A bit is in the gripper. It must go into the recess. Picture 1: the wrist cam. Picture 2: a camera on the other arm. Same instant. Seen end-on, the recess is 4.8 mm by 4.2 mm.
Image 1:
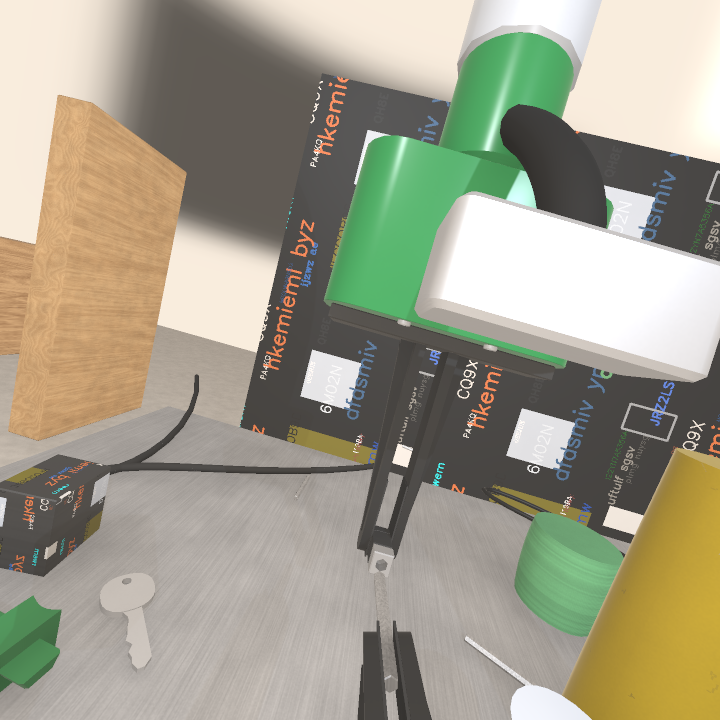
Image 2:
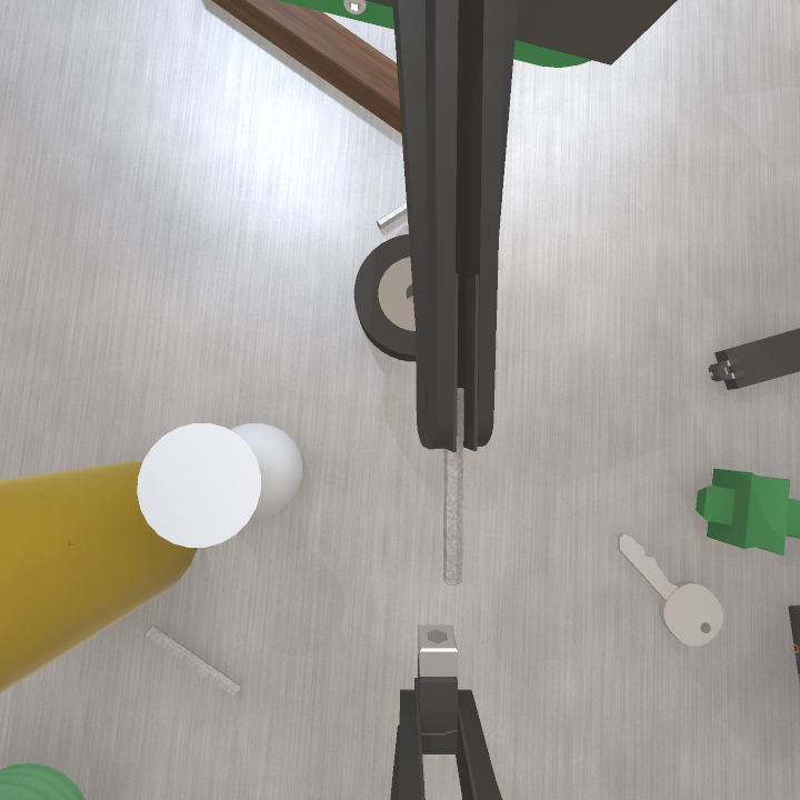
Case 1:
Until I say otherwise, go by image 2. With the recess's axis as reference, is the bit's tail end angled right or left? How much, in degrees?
0°
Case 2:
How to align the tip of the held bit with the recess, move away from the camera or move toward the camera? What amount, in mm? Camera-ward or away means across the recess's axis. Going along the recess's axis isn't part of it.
away, 3.1 mm
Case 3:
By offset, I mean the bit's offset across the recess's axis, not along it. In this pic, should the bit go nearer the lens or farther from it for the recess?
Farther
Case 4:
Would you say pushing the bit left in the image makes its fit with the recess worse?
No
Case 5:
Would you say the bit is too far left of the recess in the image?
No
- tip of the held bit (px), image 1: [379, 576]
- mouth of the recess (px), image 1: [381, 565]
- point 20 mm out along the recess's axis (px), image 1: [385, 600]
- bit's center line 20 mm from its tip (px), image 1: [383, 619]
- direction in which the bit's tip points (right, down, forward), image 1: [-0.01, 0.02, 1.00]
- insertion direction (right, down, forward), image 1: [-0.01, 0.02, 1.00]
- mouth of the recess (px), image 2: [437, 636]
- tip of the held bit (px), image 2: [452, 581]
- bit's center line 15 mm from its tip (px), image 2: [453, 510]
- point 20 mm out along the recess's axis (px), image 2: [437, 546]
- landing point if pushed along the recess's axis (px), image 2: [452, 647]
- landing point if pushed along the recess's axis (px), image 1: [376, 554]
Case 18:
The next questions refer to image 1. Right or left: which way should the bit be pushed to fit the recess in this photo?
It should be pushed to the right.
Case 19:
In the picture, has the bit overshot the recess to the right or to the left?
It has overshot to the left.
